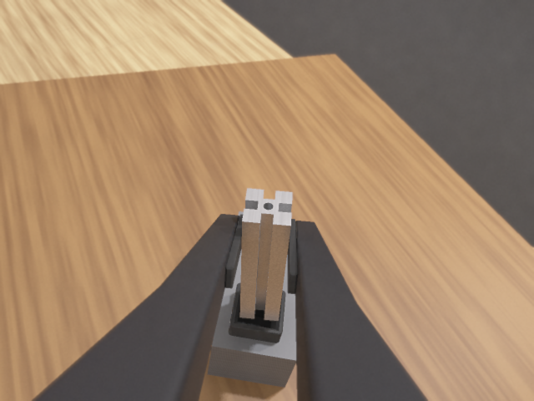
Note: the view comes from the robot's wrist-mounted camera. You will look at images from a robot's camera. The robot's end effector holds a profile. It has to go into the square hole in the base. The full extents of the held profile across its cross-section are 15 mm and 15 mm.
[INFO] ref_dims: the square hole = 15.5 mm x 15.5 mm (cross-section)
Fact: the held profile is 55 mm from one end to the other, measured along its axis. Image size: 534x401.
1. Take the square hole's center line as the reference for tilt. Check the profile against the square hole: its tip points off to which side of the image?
Right
